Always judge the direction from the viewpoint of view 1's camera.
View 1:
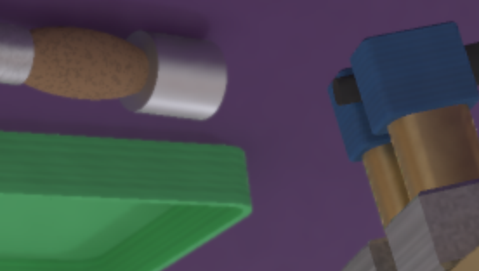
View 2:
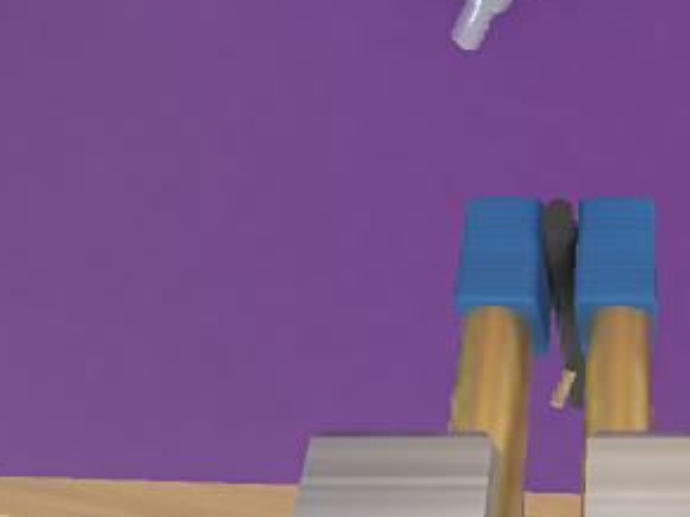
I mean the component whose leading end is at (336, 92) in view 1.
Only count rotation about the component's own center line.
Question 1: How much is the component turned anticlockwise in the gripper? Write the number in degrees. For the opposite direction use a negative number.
-20
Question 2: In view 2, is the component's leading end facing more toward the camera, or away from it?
Toward
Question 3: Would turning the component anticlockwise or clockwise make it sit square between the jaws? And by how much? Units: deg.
Anticlockwise, 20°
